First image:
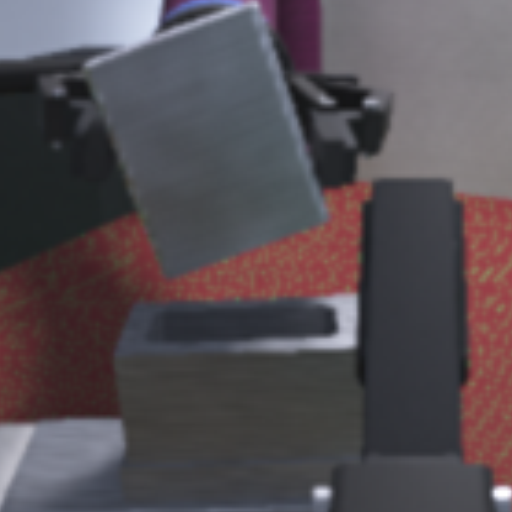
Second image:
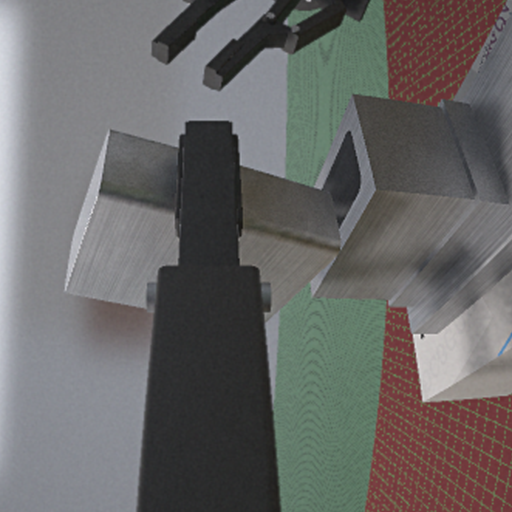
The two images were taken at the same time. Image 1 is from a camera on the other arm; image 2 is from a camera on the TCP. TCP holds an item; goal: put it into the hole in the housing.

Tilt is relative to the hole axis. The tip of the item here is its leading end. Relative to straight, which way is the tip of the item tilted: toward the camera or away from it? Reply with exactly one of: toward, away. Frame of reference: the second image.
away
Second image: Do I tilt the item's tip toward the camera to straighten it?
Yes.
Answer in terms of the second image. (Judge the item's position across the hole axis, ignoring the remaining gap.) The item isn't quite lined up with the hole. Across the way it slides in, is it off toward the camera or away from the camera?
toward
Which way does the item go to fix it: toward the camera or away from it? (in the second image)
Away from the camera, 12 mm.
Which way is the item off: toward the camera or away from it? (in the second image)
Toward the camera, 12 mm.
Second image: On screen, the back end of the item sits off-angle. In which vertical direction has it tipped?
Up
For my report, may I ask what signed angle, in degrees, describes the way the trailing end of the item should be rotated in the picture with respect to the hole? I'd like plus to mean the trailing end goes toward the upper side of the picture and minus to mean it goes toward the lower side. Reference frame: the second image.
-10°
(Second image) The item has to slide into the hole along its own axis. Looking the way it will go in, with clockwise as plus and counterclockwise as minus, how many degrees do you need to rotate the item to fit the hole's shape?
+5°
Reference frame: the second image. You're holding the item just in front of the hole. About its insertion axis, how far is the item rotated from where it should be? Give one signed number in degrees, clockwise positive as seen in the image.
-5°
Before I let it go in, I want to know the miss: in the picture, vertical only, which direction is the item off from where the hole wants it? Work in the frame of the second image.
Down
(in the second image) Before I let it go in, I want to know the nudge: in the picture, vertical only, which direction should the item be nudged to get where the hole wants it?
Up
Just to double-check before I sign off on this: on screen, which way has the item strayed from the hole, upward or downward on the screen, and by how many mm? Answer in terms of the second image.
Downward, 20 mm
